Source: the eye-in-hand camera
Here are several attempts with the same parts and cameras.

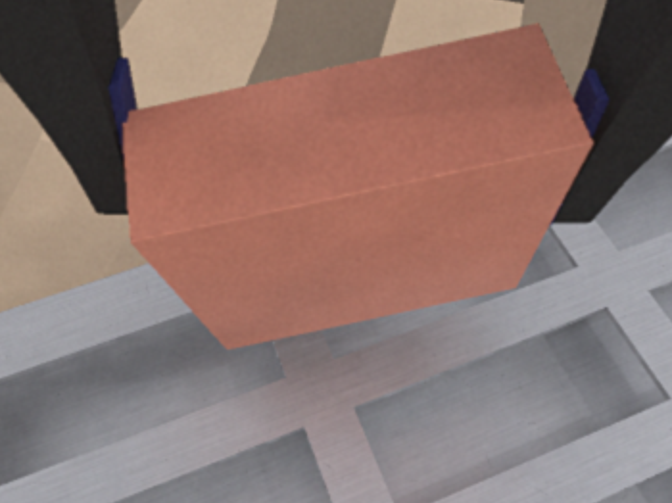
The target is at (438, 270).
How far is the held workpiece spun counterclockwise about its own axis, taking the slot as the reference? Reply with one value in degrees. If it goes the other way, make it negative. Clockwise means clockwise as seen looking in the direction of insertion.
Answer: -11
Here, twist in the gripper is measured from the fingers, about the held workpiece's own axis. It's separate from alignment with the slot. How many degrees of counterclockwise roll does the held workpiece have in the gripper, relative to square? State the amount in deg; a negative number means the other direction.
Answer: 11
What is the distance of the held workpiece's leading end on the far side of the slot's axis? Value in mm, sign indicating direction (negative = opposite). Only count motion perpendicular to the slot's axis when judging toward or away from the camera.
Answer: -13.0
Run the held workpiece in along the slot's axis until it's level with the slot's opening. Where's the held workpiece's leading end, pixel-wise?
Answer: (357, 307)
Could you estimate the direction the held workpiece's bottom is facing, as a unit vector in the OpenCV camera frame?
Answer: [0.10, 0.47, 0.88]
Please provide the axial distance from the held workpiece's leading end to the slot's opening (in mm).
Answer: 15.6 mm

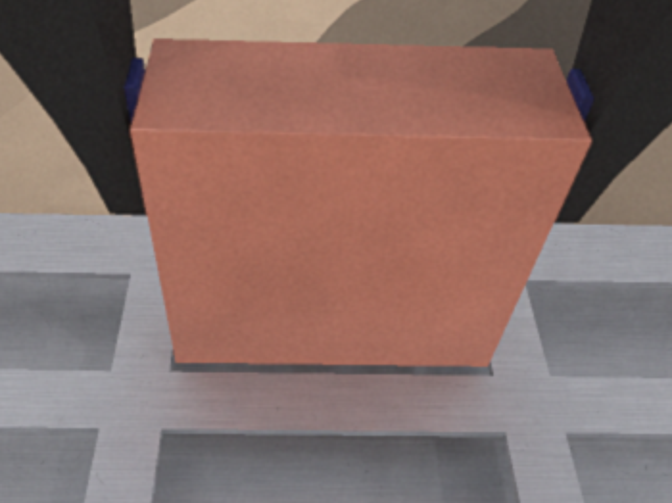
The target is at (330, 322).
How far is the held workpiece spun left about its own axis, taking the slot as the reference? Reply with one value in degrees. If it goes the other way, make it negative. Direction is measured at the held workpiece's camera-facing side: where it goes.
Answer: 0
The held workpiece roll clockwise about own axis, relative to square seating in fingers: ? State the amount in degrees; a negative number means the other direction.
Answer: 0
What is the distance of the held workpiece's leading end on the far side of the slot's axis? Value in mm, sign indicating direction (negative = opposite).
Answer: 0.0
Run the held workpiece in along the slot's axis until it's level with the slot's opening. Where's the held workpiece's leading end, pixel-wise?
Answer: (330, 322)
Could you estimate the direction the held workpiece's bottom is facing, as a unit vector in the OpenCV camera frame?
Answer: [-0.04, 0.70, 0.71]
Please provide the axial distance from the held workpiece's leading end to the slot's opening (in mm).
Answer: 1.2 mm

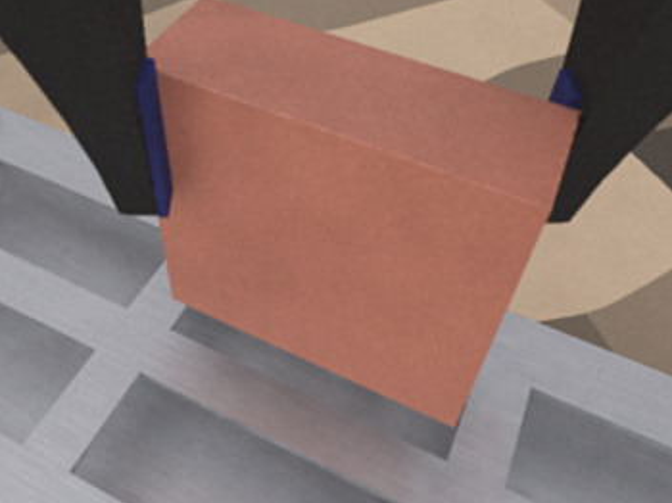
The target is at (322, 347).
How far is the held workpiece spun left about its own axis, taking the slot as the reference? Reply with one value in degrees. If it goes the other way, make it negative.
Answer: 0
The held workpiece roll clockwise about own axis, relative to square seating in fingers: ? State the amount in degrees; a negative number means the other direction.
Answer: 26
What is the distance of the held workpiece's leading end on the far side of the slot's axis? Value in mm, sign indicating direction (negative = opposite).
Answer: 0.0
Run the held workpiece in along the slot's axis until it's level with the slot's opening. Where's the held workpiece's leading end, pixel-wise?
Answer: (322, 346)
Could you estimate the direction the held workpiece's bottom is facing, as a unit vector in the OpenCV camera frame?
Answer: [-0.04, 0.70, 0.71]
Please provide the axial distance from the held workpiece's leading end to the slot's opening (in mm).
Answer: 10.5 mm

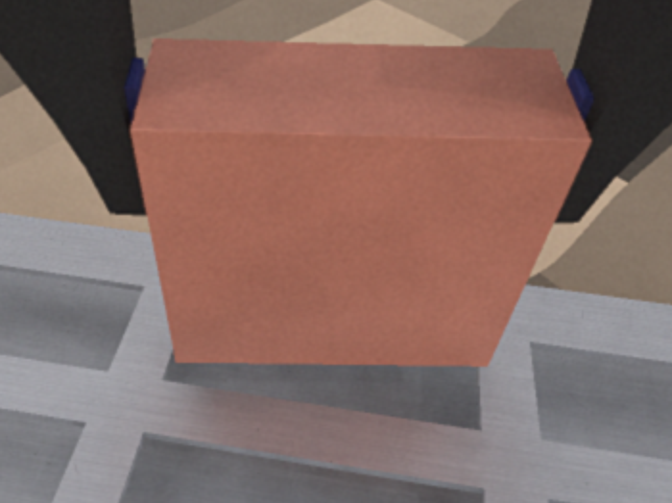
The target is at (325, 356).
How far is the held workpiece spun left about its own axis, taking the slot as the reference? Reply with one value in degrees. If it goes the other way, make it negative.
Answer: -9
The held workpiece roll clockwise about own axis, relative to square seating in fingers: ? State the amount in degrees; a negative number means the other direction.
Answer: 0
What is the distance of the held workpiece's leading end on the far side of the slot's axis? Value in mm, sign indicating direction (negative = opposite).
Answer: 3.2
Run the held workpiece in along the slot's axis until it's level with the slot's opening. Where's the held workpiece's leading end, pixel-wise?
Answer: (329, 343)
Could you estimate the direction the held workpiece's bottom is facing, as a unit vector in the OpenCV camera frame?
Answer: [-0.04, 0.70, 0.71]
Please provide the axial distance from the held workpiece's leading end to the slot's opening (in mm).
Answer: 7.6 mm

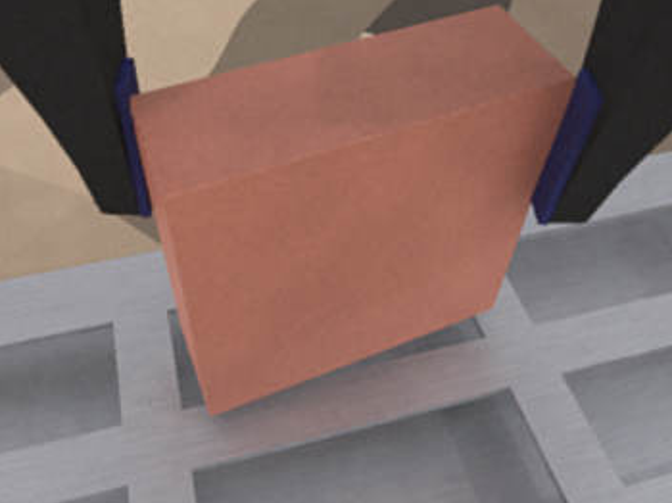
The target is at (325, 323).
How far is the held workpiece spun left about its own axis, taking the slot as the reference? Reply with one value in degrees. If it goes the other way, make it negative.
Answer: -7
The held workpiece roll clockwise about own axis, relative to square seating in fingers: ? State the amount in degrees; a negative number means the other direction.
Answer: -22
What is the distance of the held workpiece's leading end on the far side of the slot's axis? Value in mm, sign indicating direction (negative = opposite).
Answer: -0.8
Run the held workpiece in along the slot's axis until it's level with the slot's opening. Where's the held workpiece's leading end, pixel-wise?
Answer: (337, 328)
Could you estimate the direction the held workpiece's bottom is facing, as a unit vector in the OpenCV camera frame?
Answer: [0.00, 0.70, 0.72]
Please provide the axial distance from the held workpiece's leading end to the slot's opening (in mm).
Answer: 3.8 mm

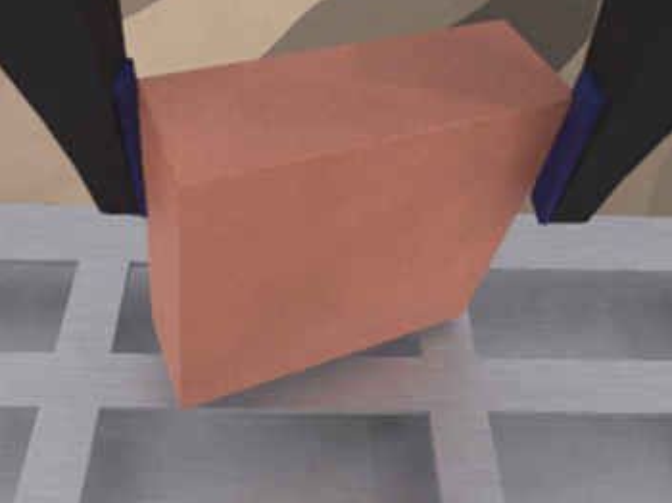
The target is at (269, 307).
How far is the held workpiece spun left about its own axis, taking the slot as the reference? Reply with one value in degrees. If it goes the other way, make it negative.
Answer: -23
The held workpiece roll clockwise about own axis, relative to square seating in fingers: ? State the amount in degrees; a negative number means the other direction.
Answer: -23
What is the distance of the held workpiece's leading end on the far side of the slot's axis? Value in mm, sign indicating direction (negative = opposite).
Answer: -4.6
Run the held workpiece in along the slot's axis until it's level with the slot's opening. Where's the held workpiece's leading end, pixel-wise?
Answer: (310, 328)
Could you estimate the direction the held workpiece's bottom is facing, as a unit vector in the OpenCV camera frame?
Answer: [-0.12, 0.69, 0.72]
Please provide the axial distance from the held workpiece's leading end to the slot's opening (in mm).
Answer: 4.3 mm

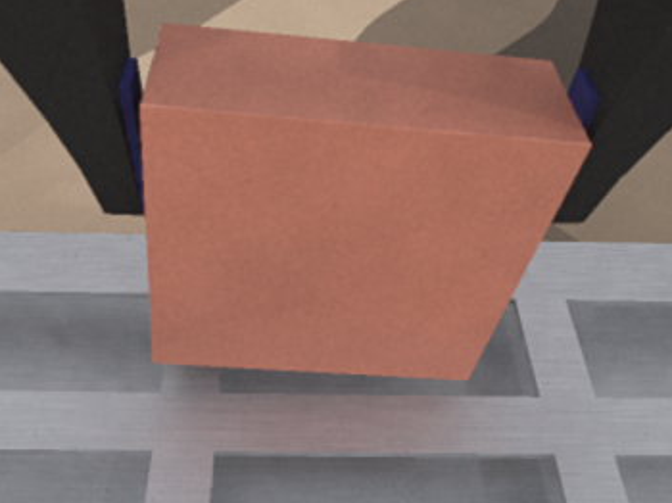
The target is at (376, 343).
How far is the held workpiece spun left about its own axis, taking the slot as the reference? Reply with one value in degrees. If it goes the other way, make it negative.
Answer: 0
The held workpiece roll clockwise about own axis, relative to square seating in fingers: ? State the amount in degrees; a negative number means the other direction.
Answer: 0
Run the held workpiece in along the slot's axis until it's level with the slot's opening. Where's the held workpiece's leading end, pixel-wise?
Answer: (310, 340)
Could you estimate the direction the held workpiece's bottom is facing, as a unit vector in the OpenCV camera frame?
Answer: [-0.12, 0.74, 0.67]
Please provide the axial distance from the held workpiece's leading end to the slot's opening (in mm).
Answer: 4.7 mm

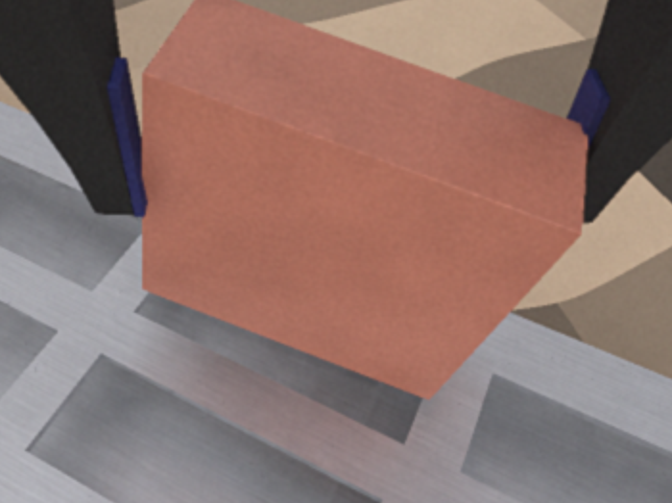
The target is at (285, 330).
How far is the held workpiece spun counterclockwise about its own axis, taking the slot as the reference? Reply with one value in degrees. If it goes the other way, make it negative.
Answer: 9
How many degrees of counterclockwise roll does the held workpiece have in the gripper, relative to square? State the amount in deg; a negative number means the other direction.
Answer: -18
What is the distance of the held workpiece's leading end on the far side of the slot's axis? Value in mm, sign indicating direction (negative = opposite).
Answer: 1.3
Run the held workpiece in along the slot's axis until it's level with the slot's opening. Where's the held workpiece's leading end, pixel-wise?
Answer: (298, 325)
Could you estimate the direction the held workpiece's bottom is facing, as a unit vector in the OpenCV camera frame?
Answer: [-0.18, 0.61, 0.77]
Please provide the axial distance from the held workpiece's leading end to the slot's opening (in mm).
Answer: 9.0 mm
